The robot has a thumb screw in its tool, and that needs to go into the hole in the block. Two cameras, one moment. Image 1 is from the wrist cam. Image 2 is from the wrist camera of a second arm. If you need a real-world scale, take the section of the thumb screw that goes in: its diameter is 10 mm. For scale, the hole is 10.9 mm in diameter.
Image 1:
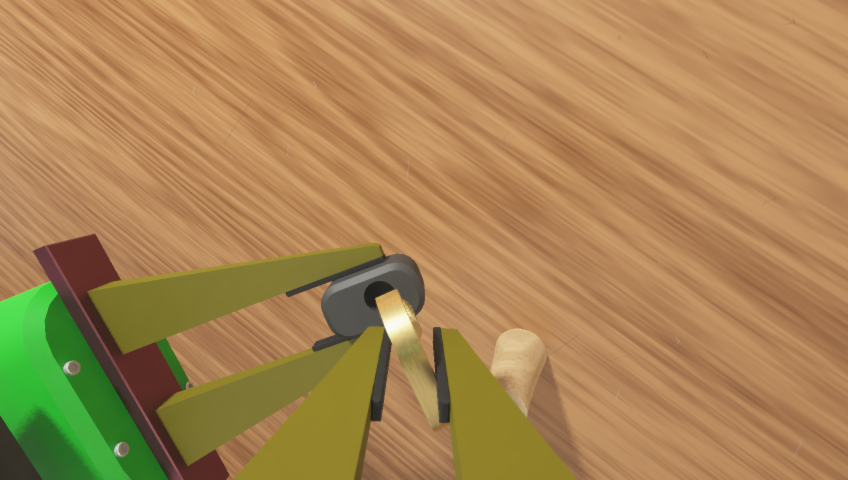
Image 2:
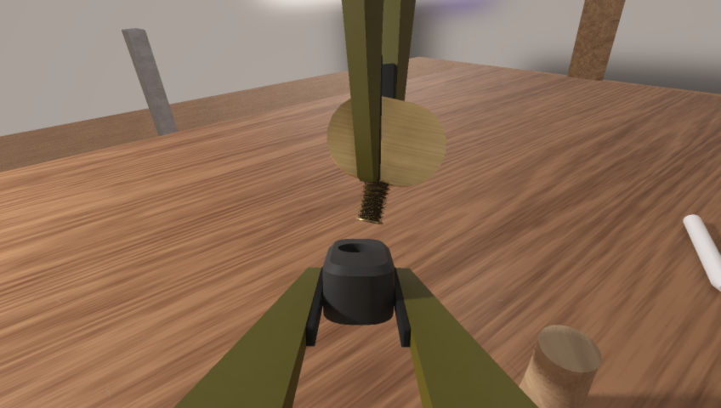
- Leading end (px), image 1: (396, 312)
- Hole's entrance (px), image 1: (380, 296)
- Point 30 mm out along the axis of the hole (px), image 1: (370, 331)
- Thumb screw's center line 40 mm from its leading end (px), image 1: (427, 389)
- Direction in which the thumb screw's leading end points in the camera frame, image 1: [-0.23, -0.31, 0.92]
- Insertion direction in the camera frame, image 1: [-0.01, -0.20, 0.98]
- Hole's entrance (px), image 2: (354, 247)
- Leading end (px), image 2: (369, 222)
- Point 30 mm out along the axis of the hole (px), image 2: (355, 154)
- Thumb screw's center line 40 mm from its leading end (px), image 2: (393, 105)
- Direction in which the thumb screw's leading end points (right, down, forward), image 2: [-0.21, 0.98, -0.01]
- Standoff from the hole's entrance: 7.6 mm
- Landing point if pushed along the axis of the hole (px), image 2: (368, 244)
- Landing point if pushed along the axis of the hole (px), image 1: (397, 304)
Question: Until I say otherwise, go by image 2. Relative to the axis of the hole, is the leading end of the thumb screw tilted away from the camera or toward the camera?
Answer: Toward
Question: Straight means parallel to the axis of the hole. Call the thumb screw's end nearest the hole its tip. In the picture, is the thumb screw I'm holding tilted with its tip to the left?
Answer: Yes
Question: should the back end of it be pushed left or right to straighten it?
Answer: left
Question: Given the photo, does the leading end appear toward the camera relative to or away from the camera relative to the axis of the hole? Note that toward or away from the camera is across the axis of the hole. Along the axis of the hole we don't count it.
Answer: Away
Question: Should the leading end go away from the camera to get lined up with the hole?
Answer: No
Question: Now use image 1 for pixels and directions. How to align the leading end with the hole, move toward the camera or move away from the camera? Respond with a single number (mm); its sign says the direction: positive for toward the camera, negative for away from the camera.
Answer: 1.4
